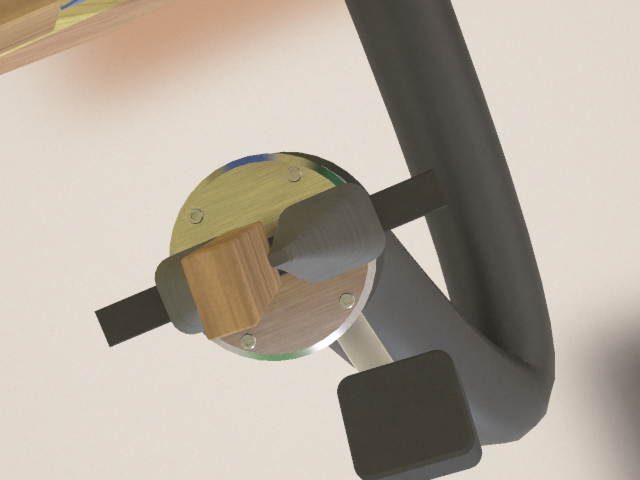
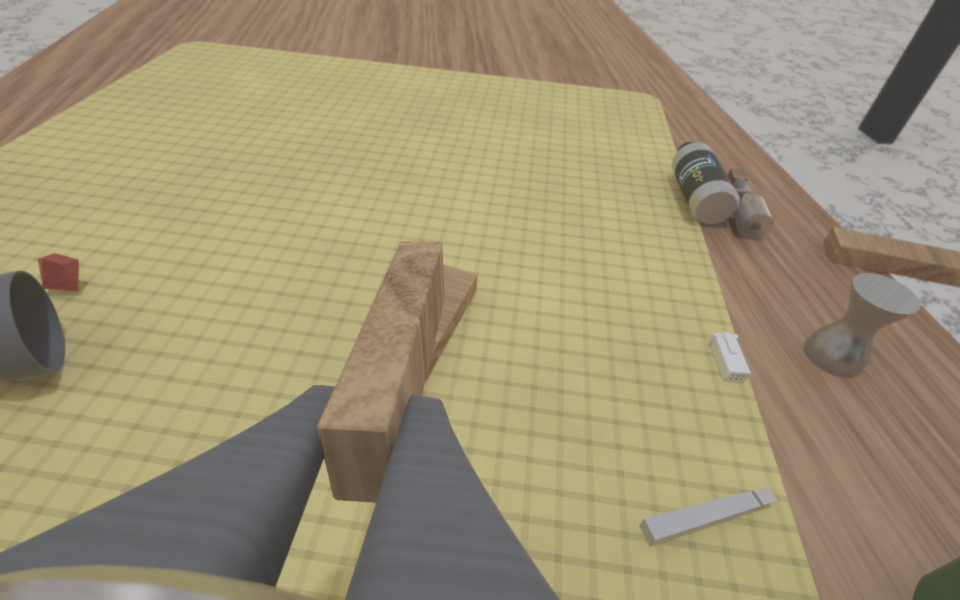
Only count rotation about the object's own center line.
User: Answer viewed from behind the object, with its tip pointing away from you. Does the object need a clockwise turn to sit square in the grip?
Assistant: yes
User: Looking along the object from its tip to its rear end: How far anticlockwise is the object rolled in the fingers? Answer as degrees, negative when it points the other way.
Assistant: -5
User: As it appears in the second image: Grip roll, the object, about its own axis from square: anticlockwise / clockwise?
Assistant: anticlockwise
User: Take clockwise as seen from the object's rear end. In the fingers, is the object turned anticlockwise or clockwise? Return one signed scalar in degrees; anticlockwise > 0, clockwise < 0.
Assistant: 5
